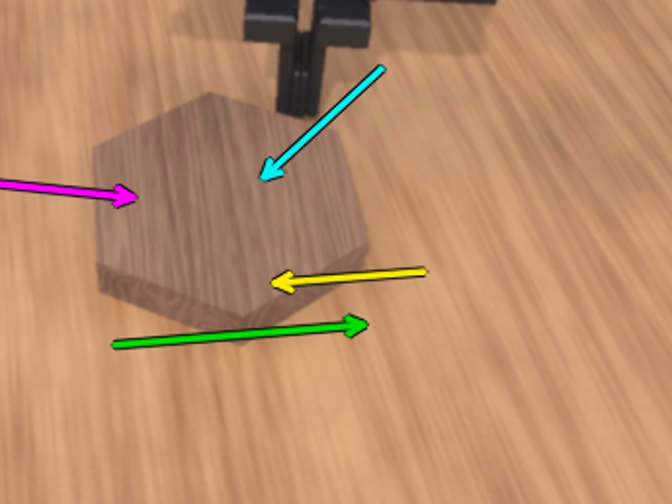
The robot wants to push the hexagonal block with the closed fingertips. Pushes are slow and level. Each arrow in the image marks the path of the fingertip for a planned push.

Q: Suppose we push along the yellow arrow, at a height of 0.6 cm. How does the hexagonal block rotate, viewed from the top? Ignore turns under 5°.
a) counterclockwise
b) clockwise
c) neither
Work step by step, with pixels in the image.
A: The push goes from (423, 271) to (275, 283).
In the image, it goes mostly left.
The center of mass is at (224, 208).
The push's line passes below the center of mass.
Pushing left, below the center of mass, turns it clockwise.
Answer: b
